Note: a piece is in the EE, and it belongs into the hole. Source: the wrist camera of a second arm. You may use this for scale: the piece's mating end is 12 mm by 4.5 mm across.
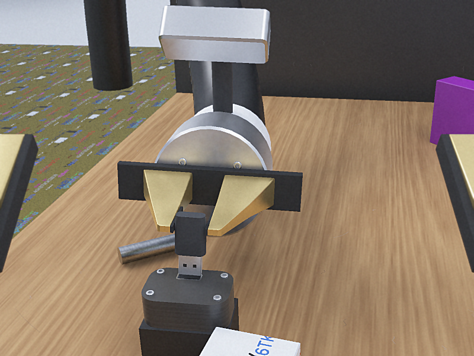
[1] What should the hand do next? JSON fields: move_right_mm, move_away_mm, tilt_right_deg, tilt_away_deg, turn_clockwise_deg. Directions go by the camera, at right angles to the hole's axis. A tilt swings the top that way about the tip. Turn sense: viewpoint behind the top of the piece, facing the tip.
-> {"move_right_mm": -0.8, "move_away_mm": 0.0, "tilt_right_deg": -4, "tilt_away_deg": -4, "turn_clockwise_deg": 3}
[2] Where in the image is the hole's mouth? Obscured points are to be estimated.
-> [189, 276]
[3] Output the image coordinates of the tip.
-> [190, 273]
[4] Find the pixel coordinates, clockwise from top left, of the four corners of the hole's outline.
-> [179, 273], [201, 274], [199, 279], [177, 278]
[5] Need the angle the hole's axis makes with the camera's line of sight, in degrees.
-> 57
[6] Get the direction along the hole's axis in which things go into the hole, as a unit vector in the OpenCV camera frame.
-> [0.03, 0.91, 0.41]
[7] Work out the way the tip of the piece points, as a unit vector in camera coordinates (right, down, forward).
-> [-0.03, 0.94, 0.34]
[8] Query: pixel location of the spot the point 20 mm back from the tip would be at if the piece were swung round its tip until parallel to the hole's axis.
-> [188, 240]
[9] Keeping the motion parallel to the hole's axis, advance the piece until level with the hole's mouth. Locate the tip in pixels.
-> [190, 276]
